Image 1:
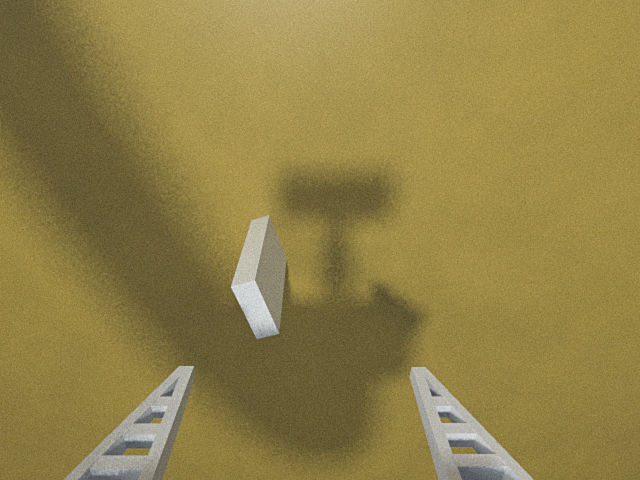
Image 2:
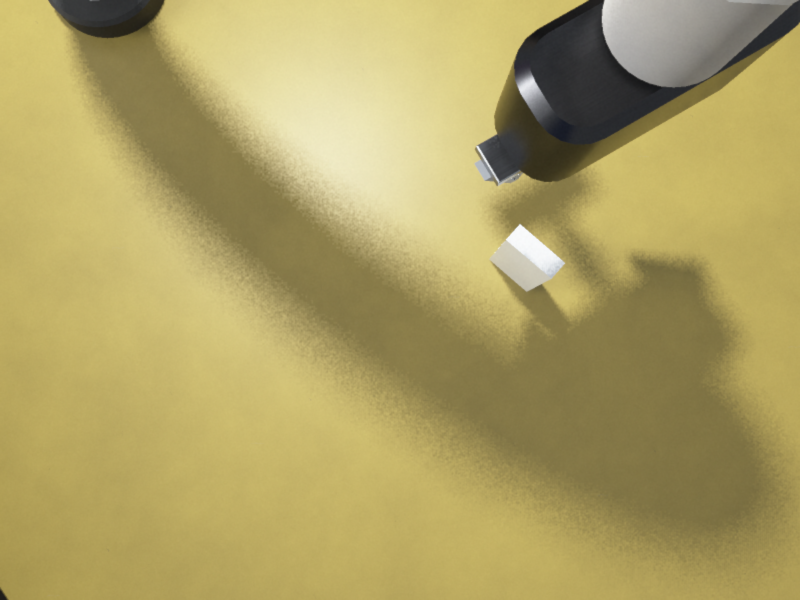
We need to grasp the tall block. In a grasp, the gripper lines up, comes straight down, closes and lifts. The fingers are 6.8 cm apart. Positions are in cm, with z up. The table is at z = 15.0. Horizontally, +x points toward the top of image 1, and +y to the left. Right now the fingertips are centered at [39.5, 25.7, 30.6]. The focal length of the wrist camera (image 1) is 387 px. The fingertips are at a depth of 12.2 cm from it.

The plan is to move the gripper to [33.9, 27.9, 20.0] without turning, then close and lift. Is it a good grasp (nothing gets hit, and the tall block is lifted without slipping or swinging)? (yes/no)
no
